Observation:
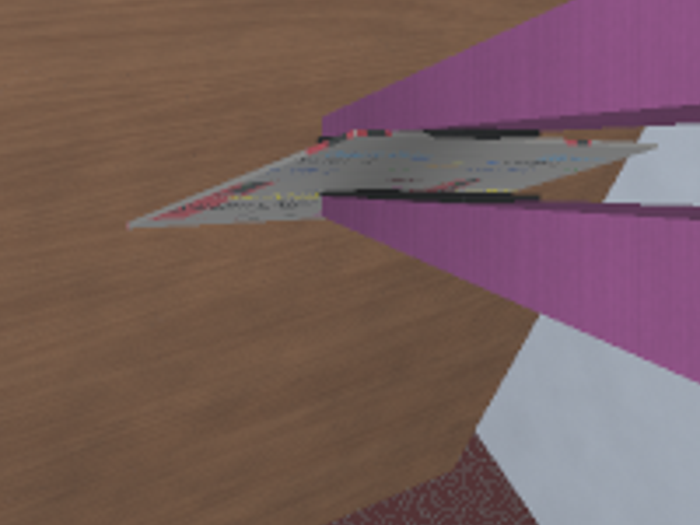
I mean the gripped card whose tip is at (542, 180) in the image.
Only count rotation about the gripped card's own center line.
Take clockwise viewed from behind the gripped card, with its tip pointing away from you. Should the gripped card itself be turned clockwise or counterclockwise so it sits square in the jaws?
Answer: Clockwise
